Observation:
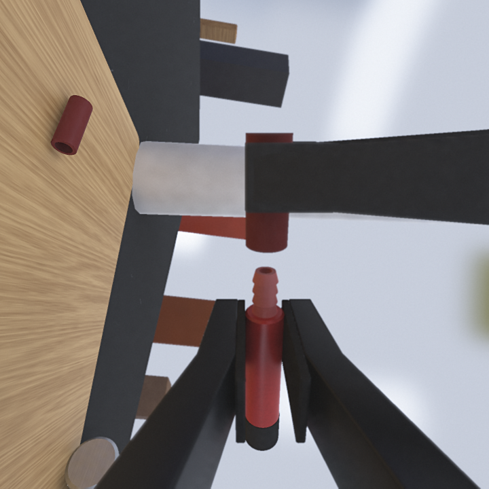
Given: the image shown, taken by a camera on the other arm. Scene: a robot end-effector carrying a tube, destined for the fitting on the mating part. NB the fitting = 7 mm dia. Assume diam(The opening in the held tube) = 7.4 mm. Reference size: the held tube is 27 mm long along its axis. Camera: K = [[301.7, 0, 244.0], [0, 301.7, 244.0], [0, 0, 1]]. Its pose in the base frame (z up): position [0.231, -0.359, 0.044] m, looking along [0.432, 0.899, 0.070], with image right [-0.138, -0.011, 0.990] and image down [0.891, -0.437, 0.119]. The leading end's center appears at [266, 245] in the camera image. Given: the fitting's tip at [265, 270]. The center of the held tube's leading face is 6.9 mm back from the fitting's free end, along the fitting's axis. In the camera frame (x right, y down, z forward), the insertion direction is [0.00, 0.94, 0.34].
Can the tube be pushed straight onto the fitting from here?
Yes. It's lined up and straight, so push it straight on.
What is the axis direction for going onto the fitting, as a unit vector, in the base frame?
[0.99, -0.11, 0.14]
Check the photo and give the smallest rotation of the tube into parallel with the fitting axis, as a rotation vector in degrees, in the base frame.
[0, 0, 0]
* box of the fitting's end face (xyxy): [255, 266, 276, 275]
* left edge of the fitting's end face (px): [255, 270]
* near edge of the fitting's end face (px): [265, 275]
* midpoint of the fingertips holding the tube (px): [244, 172]
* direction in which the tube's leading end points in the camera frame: [0.00, 0.94, 0.34]
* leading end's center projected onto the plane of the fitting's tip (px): [265, 270]
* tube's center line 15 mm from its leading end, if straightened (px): [267, 186]
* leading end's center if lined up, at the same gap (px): [266, 245]
